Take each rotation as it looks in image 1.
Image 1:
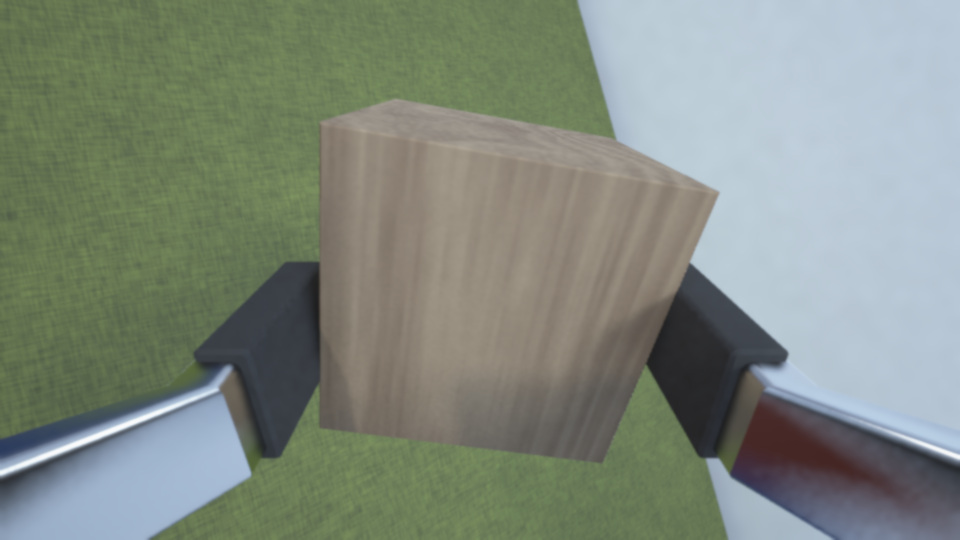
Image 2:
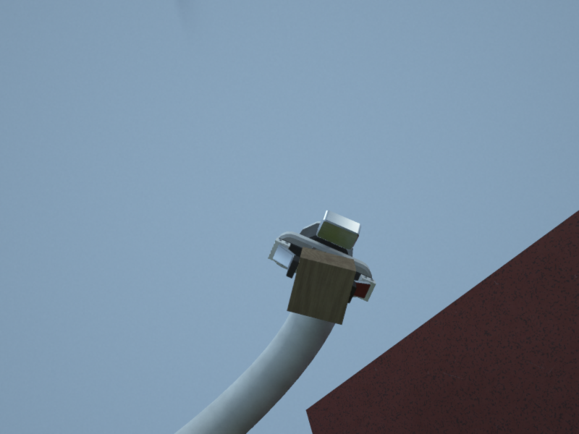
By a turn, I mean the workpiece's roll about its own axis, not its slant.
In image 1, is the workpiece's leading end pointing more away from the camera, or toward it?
Away
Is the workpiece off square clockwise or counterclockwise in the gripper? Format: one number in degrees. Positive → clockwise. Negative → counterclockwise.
10
